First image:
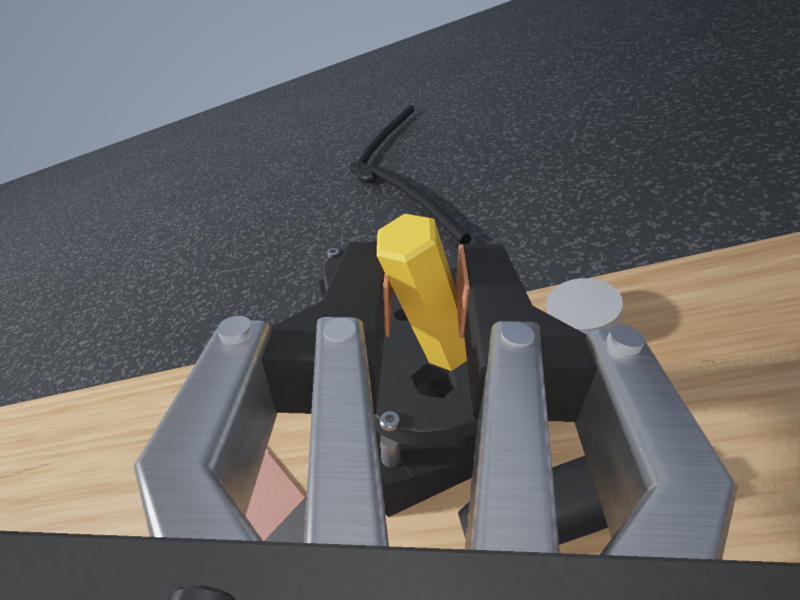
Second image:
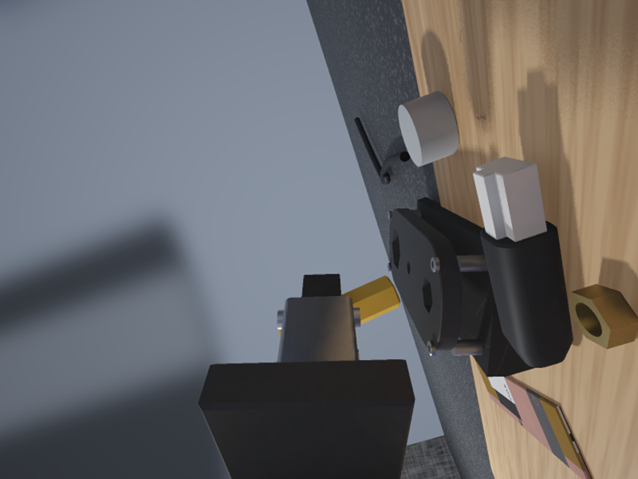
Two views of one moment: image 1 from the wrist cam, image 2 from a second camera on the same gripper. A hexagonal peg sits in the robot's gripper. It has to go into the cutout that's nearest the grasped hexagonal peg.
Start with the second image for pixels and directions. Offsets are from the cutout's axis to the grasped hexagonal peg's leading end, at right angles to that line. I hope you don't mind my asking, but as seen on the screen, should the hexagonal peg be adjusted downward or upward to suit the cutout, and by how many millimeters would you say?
Downward, 1.9 mm
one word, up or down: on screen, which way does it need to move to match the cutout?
down
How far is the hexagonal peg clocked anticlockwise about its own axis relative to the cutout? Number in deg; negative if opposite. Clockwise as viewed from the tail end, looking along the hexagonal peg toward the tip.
-19
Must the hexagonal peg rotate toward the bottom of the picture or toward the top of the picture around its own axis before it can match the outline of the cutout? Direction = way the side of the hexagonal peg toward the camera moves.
Up
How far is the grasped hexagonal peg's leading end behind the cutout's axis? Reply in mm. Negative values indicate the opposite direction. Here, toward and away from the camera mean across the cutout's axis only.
-2.9
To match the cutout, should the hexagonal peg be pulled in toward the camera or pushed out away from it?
Pushed out
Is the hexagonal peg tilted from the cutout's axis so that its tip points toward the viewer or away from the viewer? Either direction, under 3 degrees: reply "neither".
neither
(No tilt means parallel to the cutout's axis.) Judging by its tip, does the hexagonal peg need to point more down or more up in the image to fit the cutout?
down
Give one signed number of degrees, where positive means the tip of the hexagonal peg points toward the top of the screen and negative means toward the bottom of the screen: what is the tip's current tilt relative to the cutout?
22
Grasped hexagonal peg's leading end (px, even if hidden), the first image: (450, 350)
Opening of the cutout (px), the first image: (434, 380)
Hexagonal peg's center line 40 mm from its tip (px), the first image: (405, 235)
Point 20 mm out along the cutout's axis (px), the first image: (438, 322)
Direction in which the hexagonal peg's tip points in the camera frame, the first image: [0.28, 0.59, 0.76]
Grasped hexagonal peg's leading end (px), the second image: (393, 290)
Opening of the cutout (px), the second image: (427, 295)
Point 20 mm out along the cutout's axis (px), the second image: (368, 296)
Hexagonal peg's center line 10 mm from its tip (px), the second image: (366, 302)
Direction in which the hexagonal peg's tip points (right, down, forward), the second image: [0.92, -0.40, 0.03]
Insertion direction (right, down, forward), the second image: [1.00, -0.04, -0.03]
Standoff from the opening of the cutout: 11.8 mm
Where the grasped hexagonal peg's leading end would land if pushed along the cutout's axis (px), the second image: (429, 289)
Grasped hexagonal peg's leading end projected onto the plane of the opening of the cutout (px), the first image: (447, 383)
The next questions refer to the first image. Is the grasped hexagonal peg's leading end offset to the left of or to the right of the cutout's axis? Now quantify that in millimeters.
Right, 3.4 mm
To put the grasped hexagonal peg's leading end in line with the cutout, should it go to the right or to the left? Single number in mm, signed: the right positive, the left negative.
-3.4
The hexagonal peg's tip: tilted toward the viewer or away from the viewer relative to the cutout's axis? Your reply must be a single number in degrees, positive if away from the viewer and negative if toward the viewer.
17
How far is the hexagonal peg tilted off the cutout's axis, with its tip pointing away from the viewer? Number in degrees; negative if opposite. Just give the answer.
17
